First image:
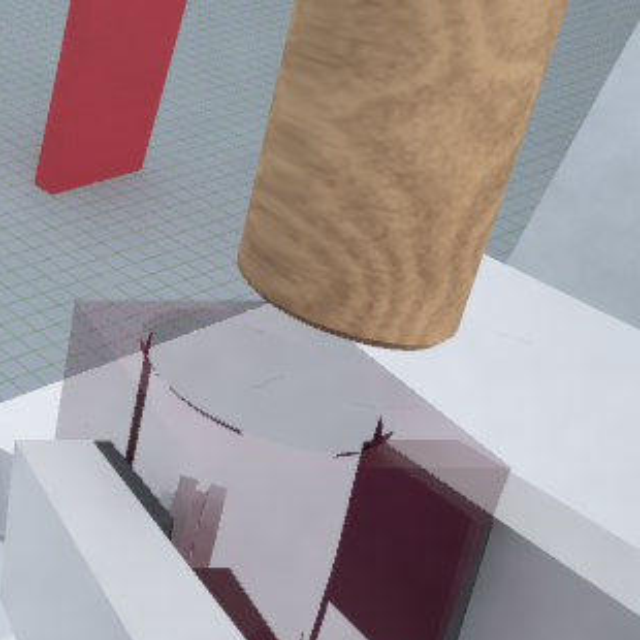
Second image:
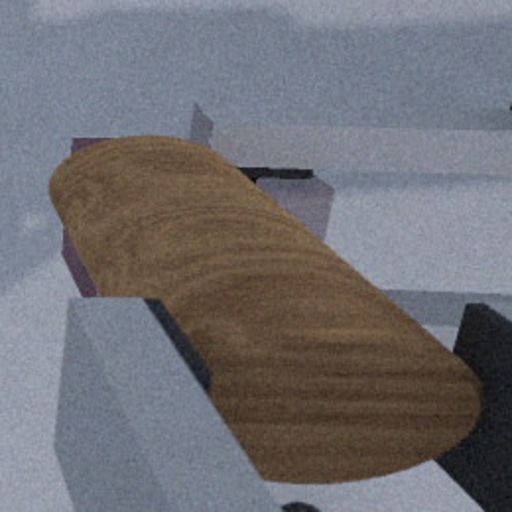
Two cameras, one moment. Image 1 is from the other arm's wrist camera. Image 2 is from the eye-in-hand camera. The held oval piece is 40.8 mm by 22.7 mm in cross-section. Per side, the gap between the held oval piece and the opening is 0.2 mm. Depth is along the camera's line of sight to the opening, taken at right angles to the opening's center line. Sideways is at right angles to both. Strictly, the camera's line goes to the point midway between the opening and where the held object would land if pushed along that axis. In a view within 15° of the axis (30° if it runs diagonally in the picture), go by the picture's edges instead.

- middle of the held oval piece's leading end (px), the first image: (336, 296)
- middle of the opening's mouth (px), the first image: (257, 370)
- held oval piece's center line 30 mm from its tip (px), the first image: (402, 57)
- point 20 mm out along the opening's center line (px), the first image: (297, 203)
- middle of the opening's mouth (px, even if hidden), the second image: (210, 257)
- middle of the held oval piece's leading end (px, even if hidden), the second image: (141, 186)
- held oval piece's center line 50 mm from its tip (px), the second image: (210, 269)
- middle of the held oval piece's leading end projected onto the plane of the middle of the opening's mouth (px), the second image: (138, 182)
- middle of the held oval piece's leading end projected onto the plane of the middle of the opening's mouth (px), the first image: (330, 316)
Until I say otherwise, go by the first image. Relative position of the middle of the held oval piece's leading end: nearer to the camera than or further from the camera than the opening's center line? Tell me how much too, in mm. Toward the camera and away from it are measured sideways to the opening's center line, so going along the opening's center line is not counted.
further, 24.2 mm
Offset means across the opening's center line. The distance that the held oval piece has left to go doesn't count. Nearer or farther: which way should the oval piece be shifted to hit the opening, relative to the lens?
Nearer
